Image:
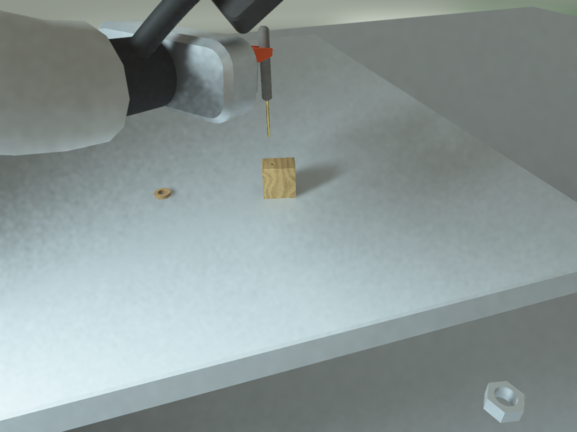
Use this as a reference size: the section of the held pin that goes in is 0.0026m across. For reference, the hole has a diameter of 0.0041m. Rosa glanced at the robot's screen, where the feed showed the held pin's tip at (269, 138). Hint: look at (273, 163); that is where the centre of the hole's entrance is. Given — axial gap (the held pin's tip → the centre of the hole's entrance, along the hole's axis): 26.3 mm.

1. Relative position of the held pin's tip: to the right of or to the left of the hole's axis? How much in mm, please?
3 mm left

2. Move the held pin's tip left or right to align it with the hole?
Right

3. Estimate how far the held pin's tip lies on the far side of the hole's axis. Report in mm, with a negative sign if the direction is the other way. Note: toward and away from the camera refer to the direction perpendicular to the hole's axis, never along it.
2
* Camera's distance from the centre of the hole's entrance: 44.8 cm
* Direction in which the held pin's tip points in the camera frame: [0.02, 0.82, 0.57]
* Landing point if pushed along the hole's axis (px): (270, 162)
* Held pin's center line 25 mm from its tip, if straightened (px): (267, 114)
